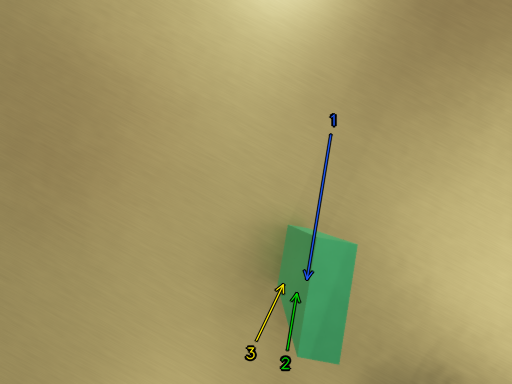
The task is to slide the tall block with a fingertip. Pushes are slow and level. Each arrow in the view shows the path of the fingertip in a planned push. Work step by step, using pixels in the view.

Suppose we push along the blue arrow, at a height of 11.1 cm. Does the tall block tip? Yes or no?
Center of mass: [305, 271]
Path: [330, 134] to [307, 279]
The push is 11.1 cm up, and the edge of the base is 2.6 cm past the center of mass.
Tipping takes table friction over about 0.2, and most tables have more.
Answer: Yes
